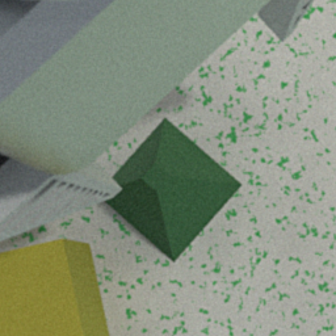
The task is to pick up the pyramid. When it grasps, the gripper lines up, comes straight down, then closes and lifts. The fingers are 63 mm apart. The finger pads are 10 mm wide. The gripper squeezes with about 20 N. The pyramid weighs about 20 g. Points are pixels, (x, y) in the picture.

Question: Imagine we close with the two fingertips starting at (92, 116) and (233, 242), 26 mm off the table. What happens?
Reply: It's held firmly, and lifts cleanly.
